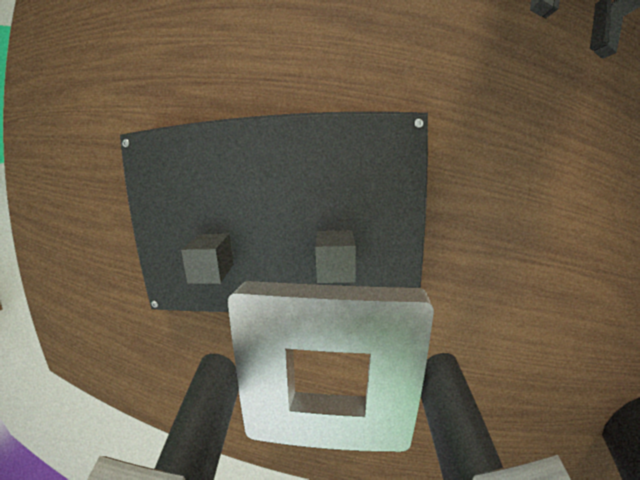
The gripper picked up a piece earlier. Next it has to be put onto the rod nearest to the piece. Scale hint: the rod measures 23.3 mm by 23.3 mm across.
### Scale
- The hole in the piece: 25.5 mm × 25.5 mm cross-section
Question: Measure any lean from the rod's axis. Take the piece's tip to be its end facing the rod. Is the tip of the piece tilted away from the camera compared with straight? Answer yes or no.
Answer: yes
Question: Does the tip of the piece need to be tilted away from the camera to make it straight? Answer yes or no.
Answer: no
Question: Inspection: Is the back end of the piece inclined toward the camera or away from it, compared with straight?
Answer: The back end is inclined 6° toward the camera.
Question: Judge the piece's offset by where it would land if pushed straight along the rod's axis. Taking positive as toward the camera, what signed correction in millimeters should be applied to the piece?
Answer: -3.0 mm
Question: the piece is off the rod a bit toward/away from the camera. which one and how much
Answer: toward, 3.0 mm
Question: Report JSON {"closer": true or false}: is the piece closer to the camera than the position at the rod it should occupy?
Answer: {"closer": true}
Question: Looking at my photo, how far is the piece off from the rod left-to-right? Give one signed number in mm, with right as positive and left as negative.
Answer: -2.6 mm
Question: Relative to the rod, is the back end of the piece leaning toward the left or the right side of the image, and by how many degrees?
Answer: Toward the left side, 5 degrees
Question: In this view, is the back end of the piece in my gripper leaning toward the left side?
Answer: Yes
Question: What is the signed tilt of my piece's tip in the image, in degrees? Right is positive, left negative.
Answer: 5°
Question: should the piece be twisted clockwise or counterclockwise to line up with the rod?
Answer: counterclockwise
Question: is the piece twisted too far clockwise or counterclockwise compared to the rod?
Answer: clockwise
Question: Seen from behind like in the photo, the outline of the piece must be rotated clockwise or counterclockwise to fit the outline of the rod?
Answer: counterclockwise
